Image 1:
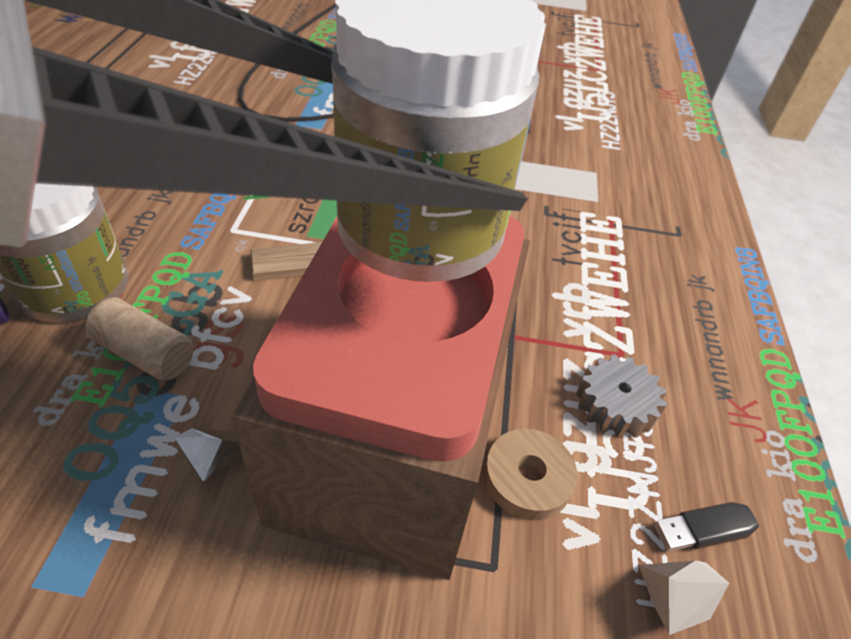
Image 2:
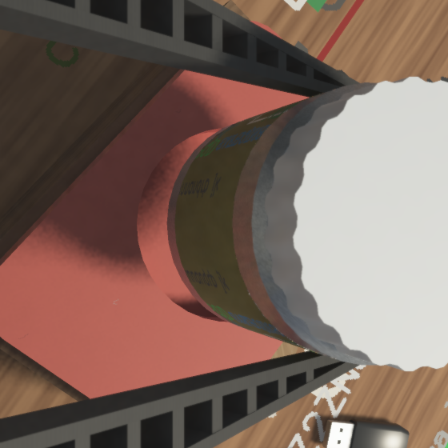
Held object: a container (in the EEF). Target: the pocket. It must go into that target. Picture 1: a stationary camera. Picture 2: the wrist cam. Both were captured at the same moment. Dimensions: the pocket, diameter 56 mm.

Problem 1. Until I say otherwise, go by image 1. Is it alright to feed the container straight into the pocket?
Yes. It's lined up and straight, so slide it straight in.
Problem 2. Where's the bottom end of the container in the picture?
[421, 228]
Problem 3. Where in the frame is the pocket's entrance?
[416, 282]
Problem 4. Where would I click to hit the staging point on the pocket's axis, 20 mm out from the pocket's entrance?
[420, 239]
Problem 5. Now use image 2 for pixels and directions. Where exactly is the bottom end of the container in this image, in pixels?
[270, 224]
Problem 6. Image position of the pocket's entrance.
[236, 224]
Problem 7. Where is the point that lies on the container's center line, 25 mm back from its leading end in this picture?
[314, 224]
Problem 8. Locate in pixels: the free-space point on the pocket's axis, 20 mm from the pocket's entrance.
[263, 224]
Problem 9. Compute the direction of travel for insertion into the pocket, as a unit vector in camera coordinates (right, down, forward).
[-0.53, 0.00, 0.85]
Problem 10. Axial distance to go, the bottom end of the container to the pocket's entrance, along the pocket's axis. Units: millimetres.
24.7 mm
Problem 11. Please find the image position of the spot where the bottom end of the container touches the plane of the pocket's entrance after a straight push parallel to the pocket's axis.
[236, 224]
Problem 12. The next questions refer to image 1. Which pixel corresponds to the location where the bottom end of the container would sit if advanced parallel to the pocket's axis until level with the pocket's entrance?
[416, 282]
